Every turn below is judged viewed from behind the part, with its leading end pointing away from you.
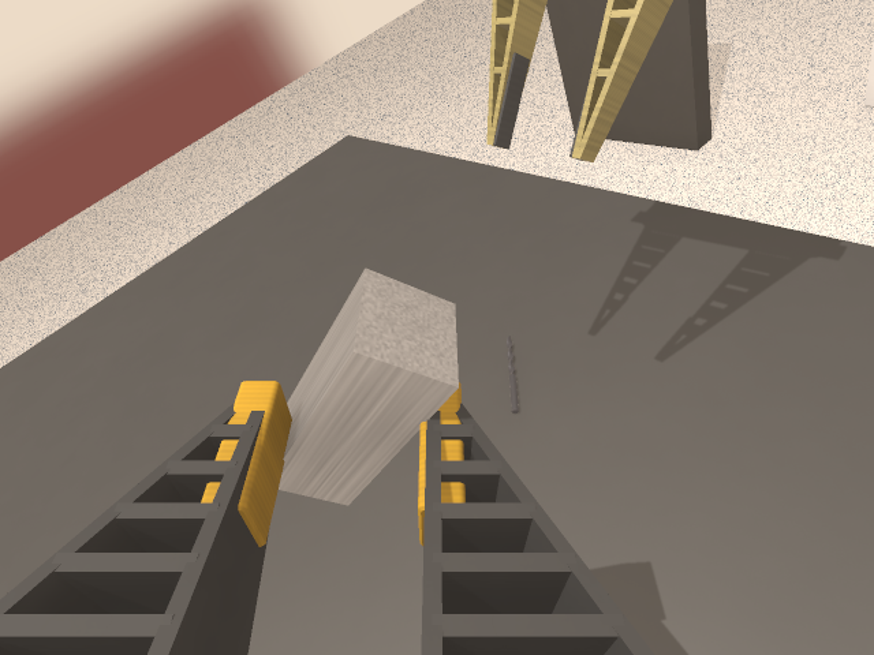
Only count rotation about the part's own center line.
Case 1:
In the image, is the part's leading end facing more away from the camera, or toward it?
away

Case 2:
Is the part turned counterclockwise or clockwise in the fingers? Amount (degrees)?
clockwise, 29°
